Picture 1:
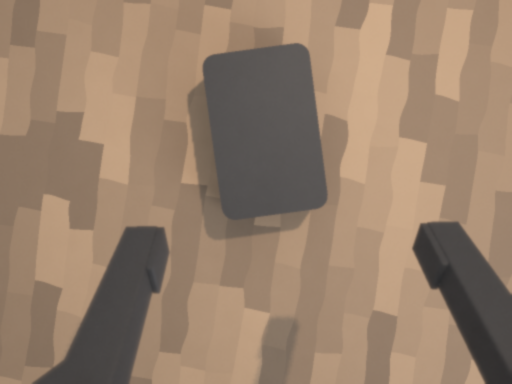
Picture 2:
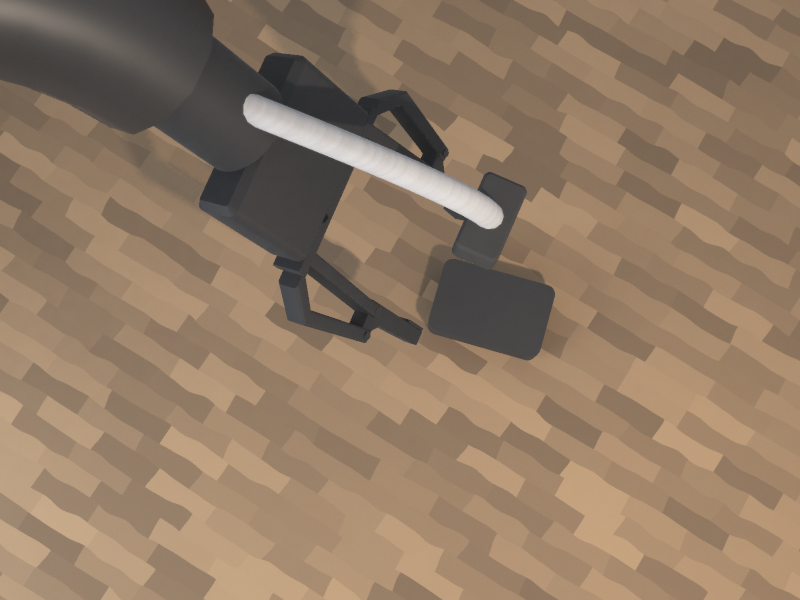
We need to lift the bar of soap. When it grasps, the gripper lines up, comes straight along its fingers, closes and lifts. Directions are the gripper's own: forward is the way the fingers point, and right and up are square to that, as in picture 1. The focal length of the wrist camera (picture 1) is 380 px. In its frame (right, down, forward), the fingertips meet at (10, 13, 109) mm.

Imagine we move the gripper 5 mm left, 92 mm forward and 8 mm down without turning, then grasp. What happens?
It's held firmly, and lifts cleanly.
